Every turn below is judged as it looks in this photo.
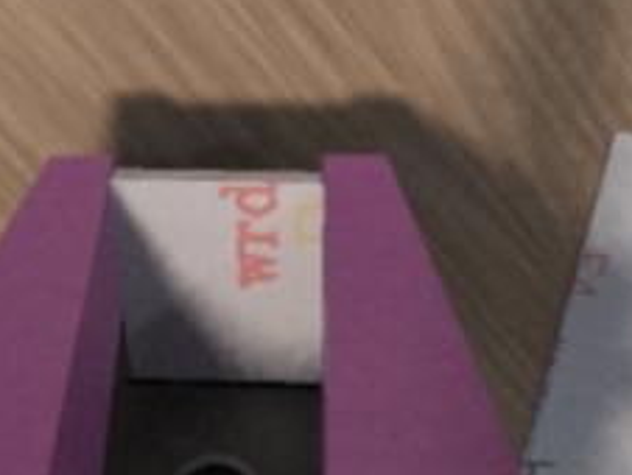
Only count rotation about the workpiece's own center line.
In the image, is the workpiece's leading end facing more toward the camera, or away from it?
Away

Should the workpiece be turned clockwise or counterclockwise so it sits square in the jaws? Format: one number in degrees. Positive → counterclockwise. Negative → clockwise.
2

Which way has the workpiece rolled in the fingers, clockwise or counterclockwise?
Clockwise
